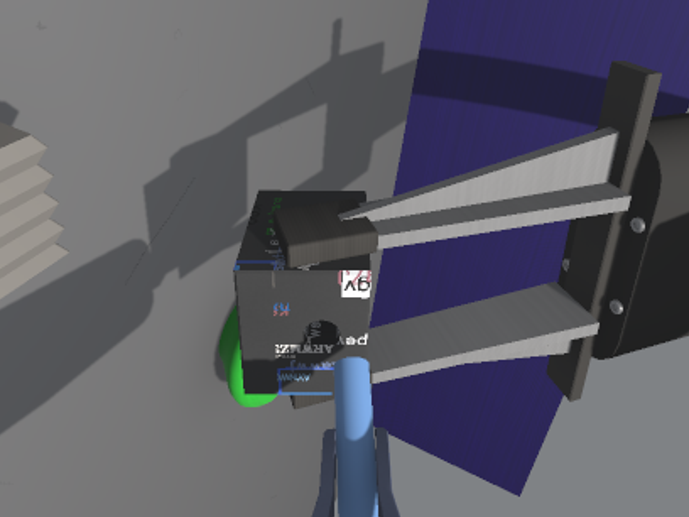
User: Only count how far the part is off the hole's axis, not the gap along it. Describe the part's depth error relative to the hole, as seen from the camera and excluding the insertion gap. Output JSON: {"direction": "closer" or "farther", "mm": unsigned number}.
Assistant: {"direction": "farther", "mm": 1.0}
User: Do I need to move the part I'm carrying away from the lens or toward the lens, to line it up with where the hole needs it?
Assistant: I need to move it toward the lens.
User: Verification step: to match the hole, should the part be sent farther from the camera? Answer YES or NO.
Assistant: NO
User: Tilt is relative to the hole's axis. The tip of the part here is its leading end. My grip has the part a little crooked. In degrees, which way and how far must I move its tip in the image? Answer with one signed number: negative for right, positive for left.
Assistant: -3°
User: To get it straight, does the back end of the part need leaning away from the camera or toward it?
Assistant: Toward the camera
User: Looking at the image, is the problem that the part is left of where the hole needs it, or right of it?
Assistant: It's right of it.
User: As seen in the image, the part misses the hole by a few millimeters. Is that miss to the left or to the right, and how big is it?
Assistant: To the right, 8.3 mm
